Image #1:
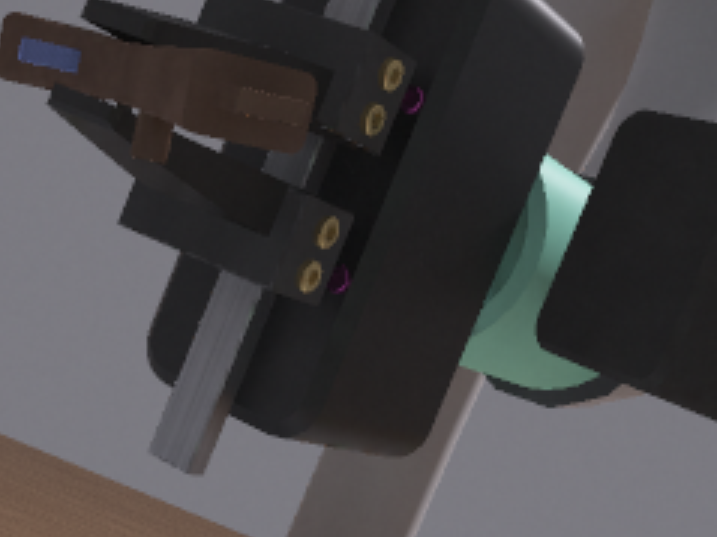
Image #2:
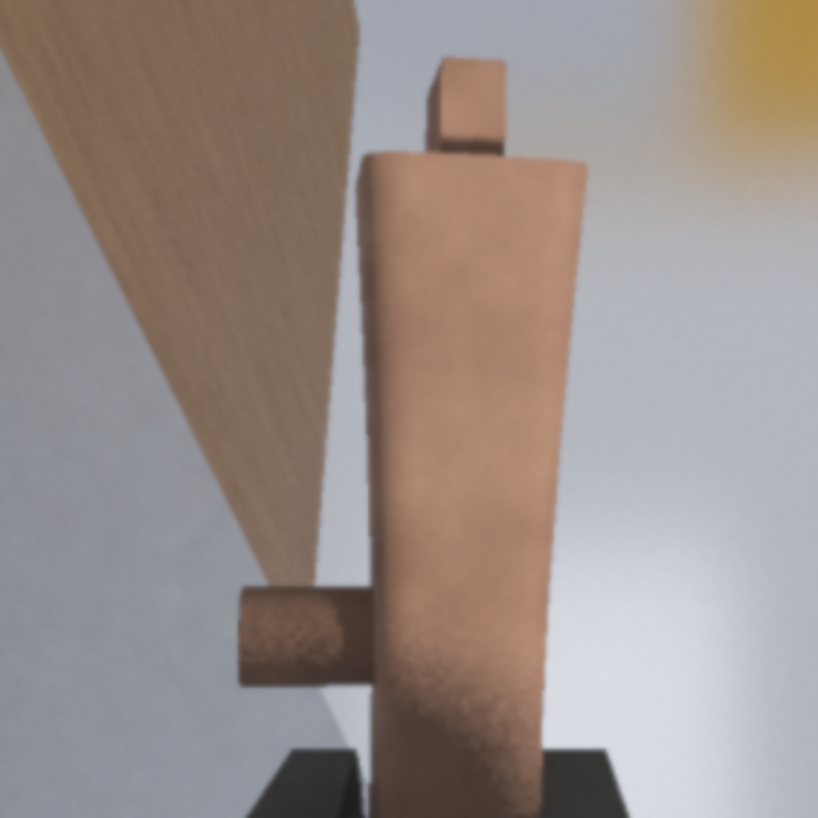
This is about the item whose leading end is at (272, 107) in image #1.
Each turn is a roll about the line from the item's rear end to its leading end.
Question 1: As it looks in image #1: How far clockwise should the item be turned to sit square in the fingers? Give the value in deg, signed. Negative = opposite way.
10

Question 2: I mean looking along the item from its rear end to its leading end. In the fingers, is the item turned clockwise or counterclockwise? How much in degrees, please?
clockwise, 10°
